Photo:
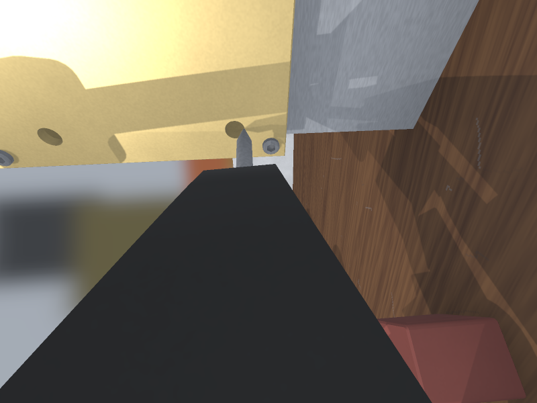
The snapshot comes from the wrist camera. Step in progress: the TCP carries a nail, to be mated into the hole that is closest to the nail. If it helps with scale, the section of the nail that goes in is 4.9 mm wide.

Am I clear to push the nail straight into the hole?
Not yet. Move the nail 3.0 mm left. Then slide it straight in.
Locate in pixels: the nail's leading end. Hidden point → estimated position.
[244, 129]
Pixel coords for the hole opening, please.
[235, 129]
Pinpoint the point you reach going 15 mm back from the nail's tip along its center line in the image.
[244, 157]
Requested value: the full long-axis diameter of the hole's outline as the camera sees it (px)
20 px
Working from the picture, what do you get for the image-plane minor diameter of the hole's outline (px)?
17 px
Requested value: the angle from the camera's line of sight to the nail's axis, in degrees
32 degrees
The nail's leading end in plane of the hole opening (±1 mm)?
yes
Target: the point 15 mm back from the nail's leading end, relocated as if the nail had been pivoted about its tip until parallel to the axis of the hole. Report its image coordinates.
[244, 157]
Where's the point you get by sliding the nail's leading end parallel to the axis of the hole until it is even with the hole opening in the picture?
[244, 129]
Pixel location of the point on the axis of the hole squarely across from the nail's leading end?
[234, 130]
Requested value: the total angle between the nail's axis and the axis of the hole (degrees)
0 degrees
